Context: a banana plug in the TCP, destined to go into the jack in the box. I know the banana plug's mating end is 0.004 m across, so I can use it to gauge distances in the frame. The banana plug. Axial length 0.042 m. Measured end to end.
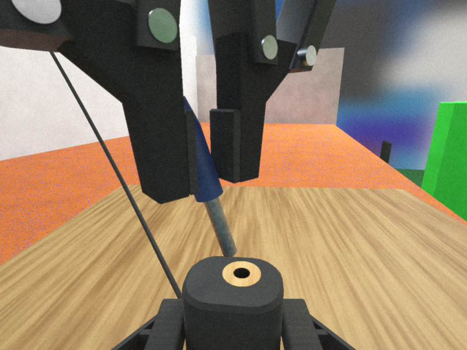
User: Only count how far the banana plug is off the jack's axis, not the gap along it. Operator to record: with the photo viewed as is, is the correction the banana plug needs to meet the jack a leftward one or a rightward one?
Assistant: Rightward

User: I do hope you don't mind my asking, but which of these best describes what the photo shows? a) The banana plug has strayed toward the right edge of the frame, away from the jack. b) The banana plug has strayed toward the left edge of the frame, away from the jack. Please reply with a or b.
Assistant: b

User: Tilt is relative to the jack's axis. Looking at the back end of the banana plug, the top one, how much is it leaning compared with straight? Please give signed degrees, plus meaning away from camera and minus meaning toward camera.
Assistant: -2°

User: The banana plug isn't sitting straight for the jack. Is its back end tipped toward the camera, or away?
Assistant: Toward

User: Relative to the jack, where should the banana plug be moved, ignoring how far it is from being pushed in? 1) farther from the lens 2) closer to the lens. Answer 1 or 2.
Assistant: 2

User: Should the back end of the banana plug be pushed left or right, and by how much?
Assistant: Right, 17°
